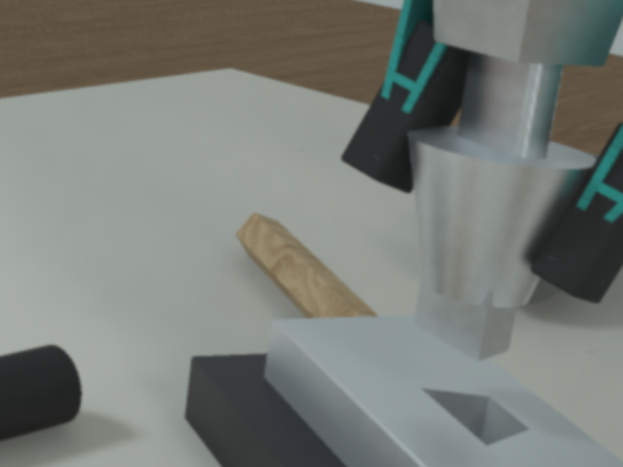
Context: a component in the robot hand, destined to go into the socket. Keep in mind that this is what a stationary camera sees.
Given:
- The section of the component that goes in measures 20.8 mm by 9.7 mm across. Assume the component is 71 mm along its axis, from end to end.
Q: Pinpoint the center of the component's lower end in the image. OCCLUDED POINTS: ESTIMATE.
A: (466, 342)
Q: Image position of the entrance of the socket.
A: (480, 414)
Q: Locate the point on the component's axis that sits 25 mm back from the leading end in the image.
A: (489, 211)
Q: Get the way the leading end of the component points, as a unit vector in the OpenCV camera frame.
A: [-0.10, 0.95, 0.29]
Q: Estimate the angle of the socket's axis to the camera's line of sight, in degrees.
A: 67
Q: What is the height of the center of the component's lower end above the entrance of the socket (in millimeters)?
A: 12
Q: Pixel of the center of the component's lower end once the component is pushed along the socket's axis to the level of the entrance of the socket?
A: (455, 400)
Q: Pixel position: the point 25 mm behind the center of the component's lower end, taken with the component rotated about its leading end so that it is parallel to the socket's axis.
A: (490, 213)
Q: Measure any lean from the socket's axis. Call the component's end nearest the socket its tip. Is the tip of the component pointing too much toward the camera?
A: Yes
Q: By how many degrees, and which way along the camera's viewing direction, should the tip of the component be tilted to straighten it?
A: 3° away from the camera
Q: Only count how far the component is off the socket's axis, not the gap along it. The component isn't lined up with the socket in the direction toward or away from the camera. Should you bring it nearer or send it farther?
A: Nearer
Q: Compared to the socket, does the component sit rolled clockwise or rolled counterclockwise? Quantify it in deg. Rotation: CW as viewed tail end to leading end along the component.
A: 4° counterclockwise
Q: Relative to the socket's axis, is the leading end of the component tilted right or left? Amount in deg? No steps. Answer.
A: 1° right
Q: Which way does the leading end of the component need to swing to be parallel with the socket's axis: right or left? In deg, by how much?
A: 1° left
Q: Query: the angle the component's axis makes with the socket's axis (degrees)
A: 4
